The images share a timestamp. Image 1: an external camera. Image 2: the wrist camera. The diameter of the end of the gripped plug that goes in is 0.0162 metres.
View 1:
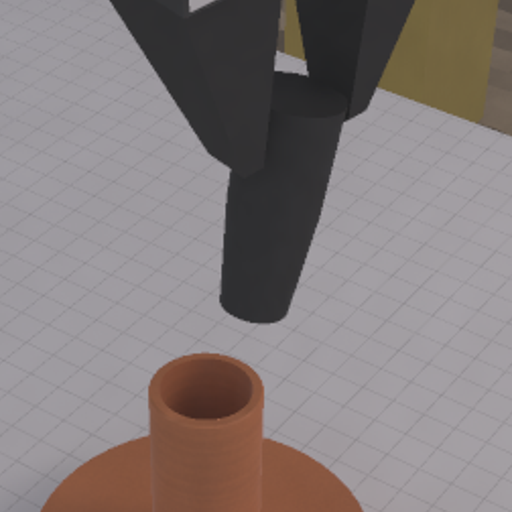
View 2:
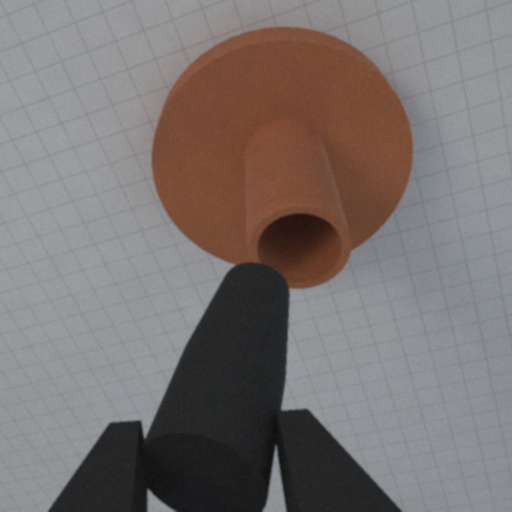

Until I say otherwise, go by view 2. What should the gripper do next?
Swing the gripped plug's rear end 11.5° to the right, pivoting on its tip. Move the gripped plug 8.8 mm to the right and 2.8 mm further from the camera. Then slide it straight in.
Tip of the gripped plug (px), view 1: [253, 305]
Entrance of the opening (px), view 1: [206, 388]
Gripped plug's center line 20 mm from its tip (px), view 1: [274, 203]
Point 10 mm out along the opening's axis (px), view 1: [206, 345]
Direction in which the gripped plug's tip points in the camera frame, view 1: [-0.18, 0.79, 0.59]
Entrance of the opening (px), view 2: [298, 249]
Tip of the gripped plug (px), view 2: [255, 289]
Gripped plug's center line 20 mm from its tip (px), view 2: [232, 369]
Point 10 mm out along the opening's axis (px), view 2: [303, 278]
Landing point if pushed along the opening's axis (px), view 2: [253, 241]
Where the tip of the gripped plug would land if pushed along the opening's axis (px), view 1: [252, 374]
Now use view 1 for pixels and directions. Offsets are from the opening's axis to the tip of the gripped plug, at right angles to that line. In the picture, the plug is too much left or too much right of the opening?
Too much right
